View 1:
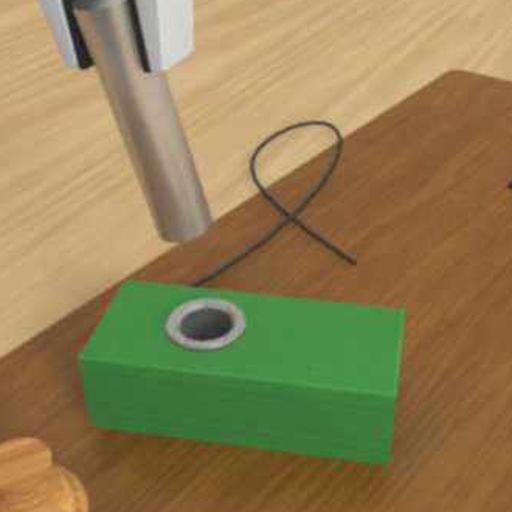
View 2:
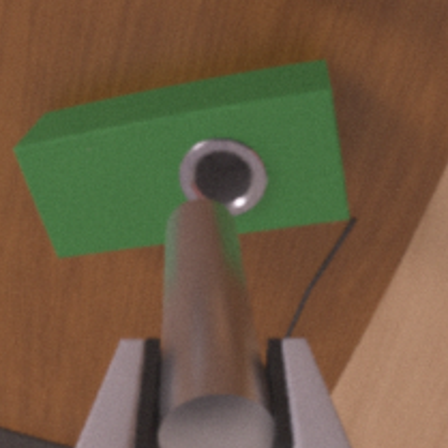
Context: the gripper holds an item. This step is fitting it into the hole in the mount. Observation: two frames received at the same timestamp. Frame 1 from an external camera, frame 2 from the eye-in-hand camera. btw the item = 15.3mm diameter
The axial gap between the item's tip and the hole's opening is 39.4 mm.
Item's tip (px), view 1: [185, 225]
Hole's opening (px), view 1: [205, 321]
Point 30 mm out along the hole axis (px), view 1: [199, 239]
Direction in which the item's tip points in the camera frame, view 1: [0.20, 0.76, 0.62]
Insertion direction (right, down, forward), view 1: [0.00, 0.82, 0.58]
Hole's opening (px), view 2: [222, 179]
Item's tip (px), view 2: [201, 230]
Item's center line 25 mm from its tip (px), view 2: [205, 289]
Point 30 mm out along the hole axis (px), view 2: [210, 238]
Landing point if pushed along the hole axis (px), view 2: [219, 153]
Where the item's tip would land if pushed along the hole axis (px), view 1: [195, 338]

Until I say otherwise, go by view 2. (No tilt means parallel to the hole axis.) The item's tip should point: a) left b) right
b

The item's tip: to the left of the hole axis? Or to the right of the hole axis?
Left

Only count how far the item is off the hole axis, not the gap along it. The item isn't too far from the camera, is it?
No, it isn't.

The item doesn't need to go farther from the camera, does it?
Yes, it does.

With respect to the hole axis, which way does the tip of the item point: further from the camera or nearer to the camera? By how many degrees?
9° further

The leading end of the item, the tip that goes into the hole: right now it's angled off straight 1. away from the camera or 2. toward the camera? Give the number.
1

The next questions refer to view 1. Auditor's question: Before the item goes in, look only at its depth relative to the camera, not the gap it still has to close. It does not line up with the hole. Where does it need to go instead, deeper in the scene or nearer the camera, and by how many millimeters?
Deeper in the scene, 7.4 mm

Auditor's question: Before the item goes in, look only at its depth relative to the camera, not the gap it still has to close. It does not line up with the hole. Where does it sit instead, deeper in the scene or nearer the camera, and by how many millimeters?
Nearer the camera, 7.4 mm

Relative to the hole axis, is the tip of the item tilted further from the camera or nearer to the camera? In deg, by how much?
2° further
